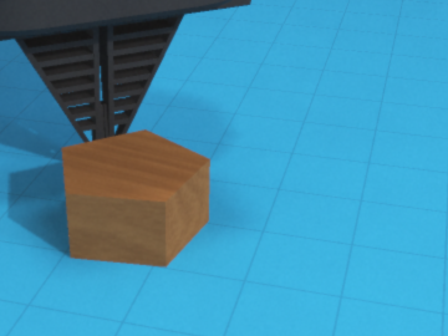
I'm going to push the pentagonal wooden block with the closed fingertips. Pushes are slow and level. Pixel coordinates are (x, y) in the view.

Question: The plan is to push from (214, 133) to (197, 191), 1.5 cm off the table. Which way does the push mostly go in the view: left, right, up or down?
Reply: down

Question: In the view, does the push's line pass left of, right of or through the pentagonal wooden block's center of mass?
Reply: Right of it

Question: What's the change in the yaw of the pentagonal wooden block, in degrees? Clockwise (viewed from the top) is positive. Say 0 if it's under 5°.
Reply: 30
